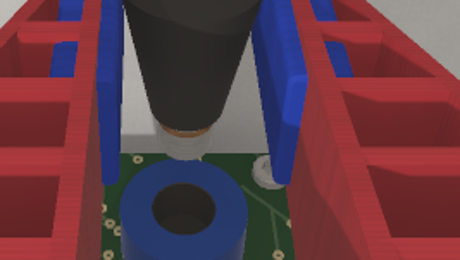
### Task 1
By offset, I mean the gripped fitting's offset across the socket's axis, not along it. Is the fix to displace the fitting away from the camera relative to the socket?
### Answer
No
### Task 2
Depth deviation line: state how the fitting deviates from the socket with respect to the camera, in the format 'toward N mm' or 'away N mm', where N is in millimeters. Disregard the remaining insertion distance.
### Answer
away 7.2 mm
